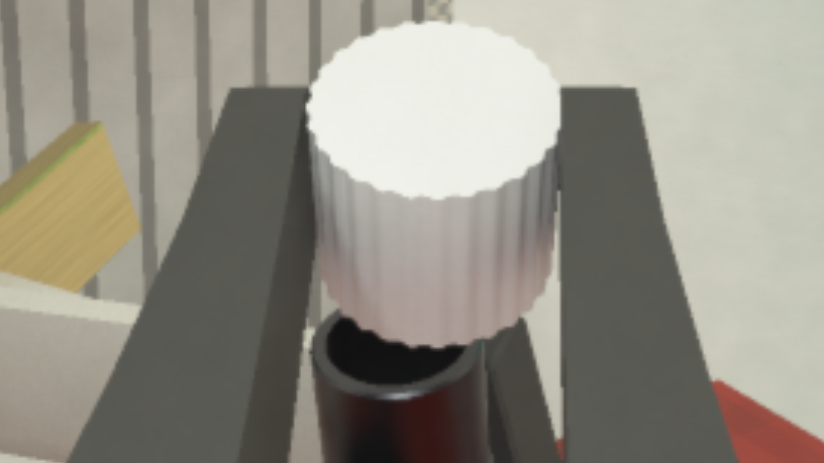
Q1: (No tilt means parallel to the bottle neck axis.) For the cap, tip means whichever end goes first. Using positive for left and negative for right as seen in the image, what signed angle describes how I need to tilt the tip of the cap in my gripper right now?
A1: -2°
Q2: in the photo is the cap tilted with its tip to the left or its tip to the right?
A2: left
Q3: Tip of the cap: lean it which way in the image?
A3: Right
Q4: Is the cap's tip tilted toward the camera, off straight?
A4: No.
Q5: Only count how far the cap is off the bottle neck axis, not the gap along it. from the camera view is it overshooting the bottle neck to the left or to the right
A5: to the right
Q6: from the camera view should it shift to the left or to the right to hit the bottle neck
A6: to the left
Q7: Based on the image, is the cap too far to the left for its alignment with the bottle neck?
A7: No
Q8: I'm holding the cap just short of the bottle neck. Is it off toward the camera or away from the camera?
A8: It's off toward the camera.
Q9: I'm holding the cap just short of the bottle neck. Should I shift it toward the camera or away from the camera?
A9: I should shift it away from the camera.
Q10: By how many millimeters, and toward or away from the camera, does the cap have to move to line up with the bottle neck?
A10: 1.9 mm away from the camera.
